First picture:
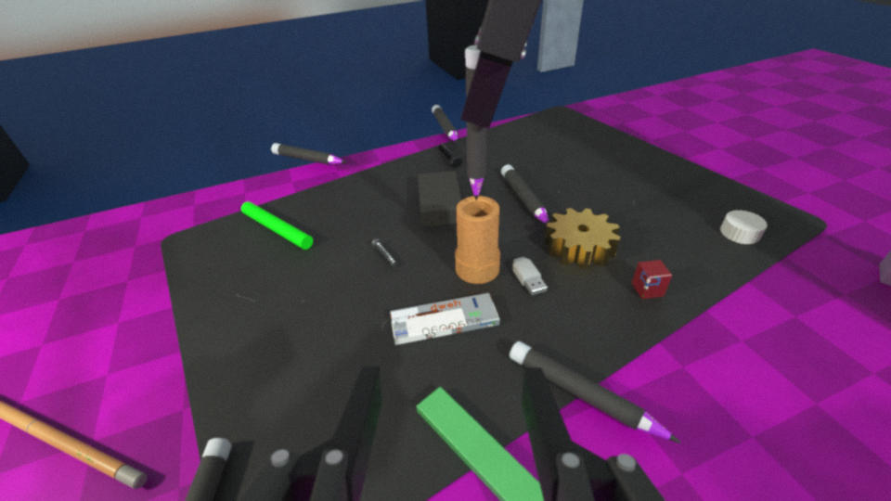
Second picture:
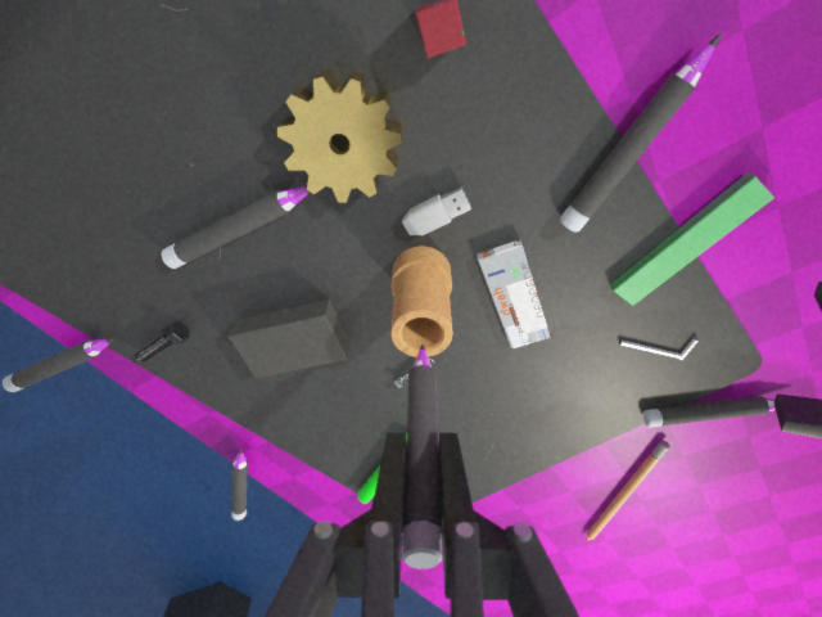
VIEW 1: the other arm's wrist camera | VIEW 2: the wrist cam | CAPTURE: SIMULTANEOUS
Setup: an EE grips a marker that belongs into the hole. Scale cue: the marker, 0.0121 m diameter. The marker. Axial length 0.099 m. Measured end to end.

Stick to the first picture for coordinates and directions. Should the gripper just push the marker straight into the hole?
Yes. It's lined up and straight, so push it straight in.
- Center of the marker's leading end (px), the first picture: (476, 200)
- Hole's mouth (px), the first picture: (477, 207)
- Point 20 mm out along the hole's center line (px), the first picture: (477, 182)
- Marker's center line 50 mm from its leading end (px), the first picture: (476, 132)
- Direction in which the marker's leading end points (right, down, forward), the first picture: [0.05, 0.76, 0.64]
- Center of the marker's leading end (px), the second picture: (422, 345)
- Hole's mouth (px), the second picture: (421, 335)
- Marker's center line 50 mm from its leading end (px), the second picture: (422, 430)
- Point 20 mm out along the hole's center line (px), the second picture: (421, 363)
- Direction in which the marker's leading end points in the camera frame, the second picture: [0.02, -0.59, 0.80]
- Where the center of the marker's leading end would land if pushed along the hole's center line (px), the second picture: (422, 336)
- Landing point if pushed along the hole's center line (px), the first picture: (476, 207)
